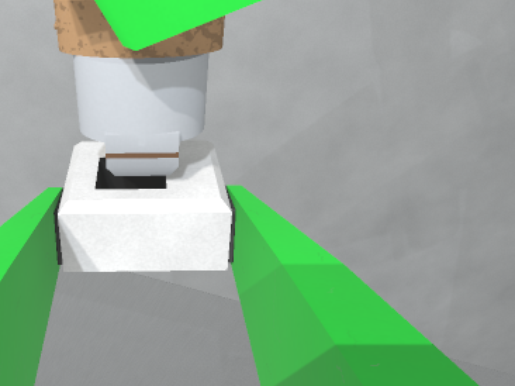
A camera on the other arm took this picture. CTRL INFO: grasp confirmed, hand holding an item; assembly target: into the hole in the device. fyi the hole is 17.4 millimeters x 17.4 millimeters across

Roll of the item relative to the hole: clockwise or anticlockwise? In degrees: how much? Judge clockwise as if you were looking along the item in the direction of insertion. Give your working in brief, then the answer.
Across its tip, its midline runs from (116, 160) to (168, 160)
Matched to the hole, that would run from (116, 160) to (168, 160)
So it's rolled about 0°
So: 0°

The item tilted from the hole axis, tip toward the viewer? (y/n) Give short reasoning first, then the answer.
If it were straight, the item would be seen about 63° from end-on
It's seen about 56° from end-on
Its rear end leans 63 - 56 = 7° toward the viewer, so its tip points away from the viewer
So: no

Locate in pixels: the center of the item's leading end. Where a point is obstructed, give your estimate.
(142, 160)

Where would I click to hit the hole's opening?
(131, 172)

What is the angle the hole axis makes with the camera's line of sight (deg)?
62

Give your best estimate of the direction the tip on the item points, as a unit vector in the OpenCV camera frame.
[0.01, 0.80, 0.60]

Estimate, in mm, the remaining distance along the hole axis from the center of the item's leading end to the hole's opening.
3.2 mm

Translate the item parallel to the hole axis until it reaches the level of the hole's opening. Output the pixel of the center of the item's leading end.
(142, 171)

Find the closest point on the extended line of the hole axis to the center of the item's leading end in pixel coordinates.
(131, 161)

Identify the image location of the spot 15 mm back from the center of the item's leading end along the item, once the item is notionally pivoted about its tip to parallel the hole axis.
(141, 104)
